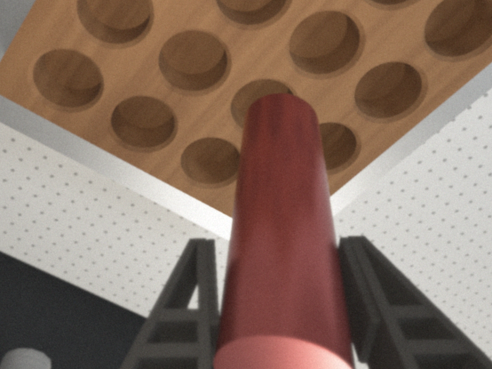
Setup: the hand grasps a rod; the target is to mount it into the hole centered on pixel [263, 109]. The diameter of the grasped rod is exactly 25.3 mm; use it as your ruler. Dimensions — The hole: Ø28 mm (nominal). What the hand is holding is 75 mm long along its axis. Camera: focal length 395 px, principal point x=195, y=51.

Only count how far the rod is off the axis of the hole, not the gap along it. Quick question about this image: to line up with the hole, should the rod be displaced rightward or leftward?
It should be displaced leftward.

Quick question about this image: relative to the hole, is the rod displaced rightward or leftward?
It's displaced rightward.

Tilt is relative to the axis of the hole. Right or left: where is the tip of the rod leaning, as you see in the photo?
right

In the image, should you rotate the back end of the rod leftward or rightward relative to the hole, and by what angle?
Rightward, 10°

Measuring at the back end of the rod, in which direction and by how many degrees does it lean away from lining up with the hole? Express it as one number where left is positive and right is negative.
+10°

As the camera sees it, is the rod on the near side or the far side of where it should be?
the near side
